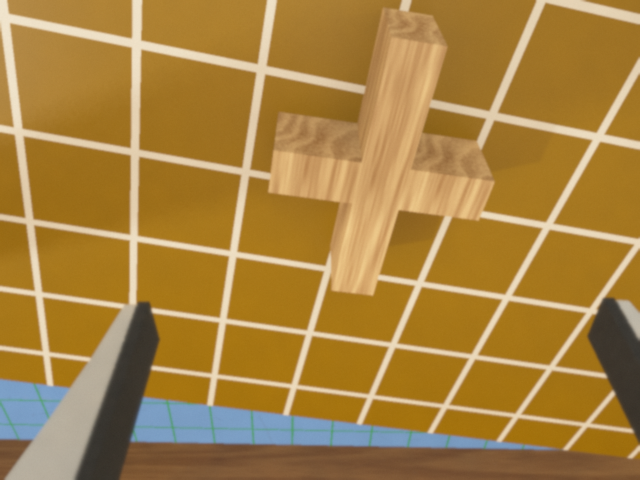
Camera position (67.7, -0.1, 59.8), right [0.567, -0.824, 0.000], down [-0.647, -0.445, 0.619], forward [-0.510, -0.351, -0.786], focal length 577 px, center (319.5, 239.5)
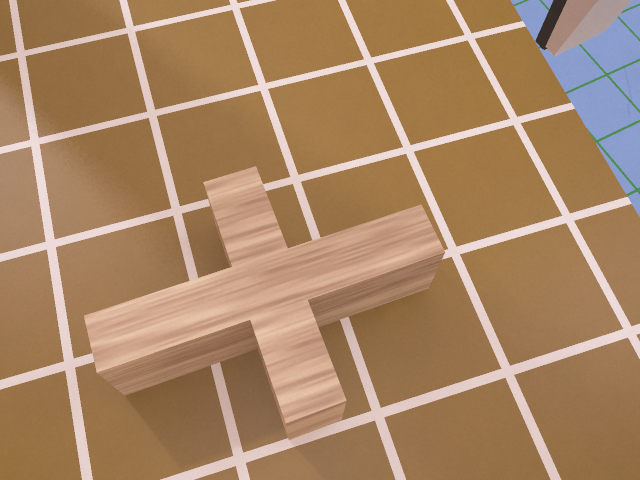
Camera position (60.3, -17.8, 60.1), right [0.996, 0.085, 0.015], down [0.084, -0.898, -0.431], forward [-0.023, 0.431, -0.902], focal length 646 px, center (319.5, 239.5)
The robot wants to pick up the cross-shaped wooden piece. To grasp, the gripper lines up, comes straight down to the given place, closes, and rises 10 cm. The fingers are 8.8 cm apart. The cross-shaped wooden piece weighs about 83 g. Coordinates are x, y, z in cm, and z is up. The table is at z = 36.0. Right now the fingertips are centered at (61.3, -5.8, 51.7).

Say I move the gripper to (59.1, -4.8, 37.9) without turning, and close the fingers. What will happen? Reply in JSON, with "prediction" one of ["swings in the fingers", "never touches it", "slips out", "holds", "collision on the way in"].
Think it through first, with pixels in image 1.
Open fingertips: (185, 93) and (404, 91)
Their height above the table: 1.9 cm
Way in: a finger hits the cross-shaped wooden piece at (415, 94).
Answer: {"prediction": "collision on the way in"}

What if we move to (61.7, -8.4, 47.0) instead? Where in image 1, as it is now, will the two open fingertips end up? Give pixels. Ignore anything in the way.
(286, 227) and (604, 224)

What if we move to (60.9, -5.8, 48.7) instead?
(175, 241) and (534, 238)

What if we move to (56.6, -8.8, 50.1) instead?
(196, 418) and (507, 416)

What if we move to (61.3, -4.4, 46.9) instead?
(145, 162) and (486, 158)
